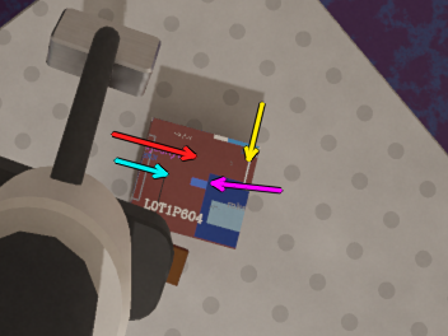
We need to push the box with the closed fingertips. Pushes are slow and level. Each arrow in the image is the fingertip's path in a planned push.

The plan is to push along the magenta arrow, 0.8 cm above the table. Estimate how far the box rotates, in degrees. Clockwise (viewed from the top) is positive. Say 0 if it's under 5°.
0
